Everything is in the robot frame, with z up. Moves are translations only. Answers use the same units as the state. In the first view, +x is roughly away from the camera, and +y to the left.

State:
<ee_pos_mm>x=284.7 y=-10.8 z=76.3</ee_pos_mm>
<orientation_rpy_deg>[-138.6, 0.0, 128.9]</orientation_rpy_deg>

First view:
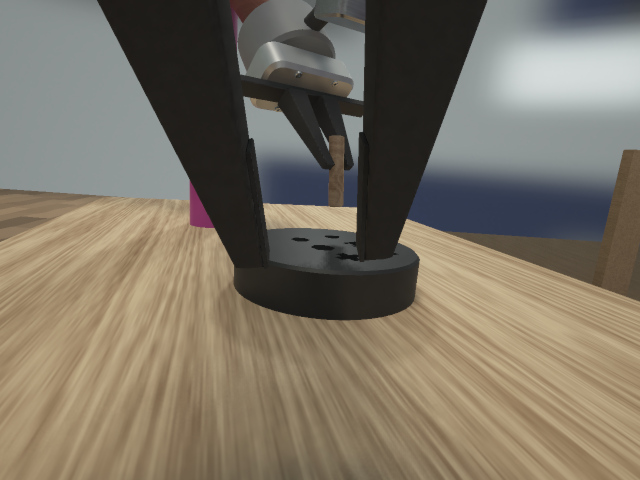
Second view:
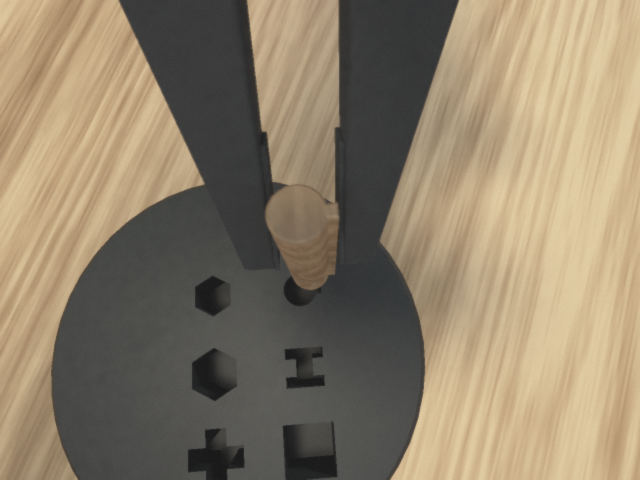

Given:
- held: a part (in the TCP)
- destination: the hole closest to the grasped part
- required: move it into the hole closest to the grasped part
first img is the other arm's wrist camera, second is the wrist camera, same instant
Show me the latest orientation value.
[-138.6, 0.0, 128.9]

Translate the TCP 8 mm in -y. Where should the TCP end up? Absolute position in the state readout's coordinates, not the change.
x=284.7 y=-18.8 z=76.3
